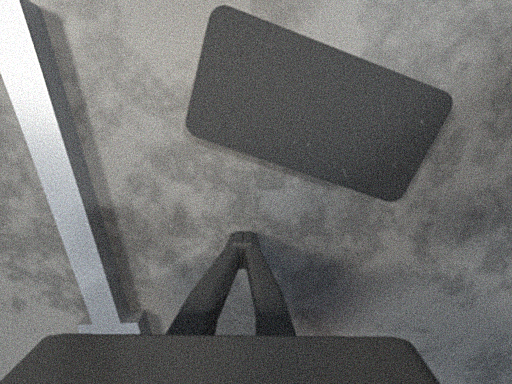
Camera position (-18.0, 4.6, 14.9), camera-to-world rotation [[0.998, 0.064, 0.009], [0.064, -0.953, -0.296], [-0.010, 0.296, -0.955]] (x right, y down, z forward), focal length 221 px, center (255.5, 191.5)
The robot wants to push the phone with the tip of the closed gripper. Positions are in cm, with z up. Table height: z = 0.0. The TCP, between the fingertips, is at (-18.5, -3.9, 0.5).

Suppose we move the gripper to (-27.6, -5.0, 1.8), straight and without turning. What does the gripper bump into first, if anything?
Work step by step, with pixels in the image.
Path of the gripper's tip: (244, 243) to (110, 259)
Height above the table: 0.5 cm to 1.8 cm
Nothing is in the way.
Answer: Nothing
